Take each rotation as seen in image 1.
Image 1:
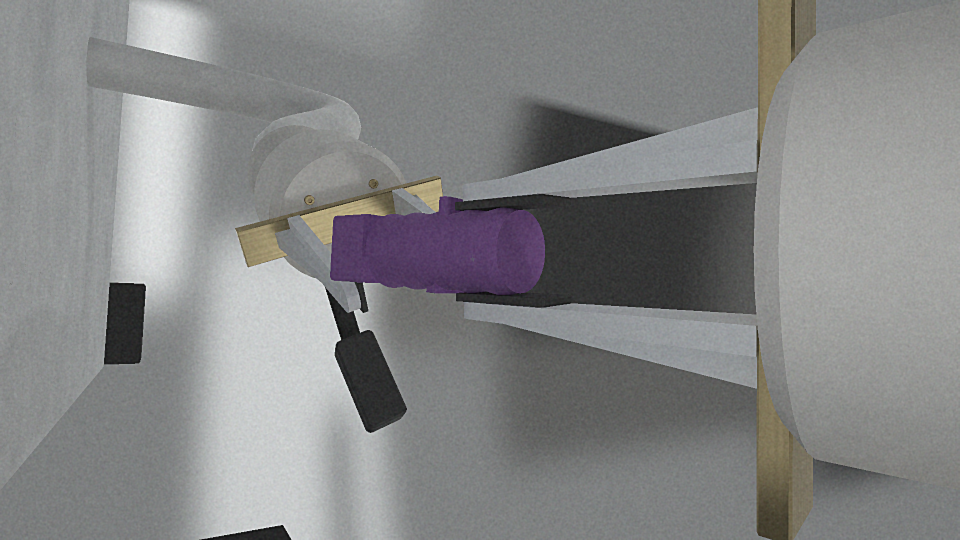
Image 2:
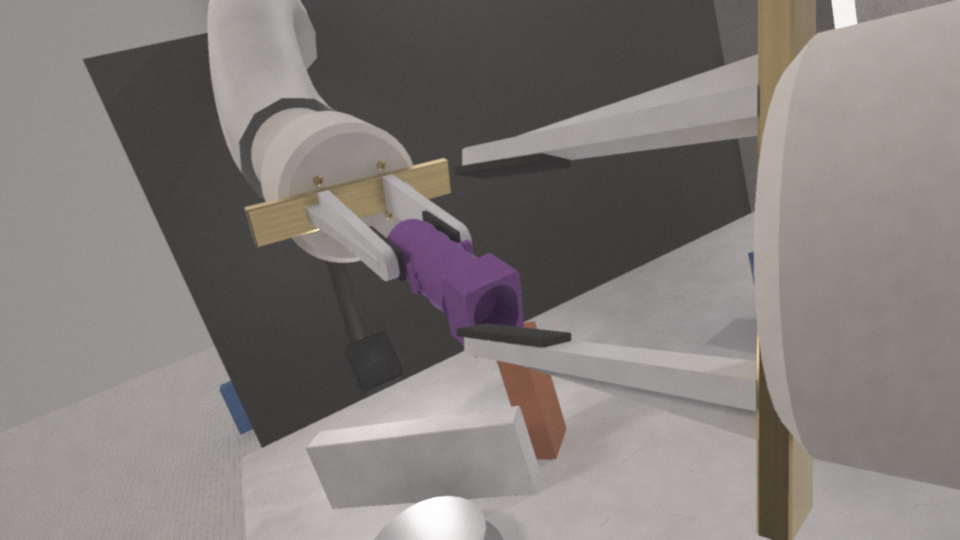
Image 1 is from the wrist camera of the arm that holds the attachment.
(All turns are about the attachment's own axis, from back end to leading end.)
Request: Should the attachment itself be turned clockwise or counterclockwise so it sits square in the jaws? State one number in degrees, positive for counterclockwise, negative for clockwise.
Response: 4.4
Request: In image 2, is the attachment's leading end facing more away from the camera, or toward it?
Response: Toward
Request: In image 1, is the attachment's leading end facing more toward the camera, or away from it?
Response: Away
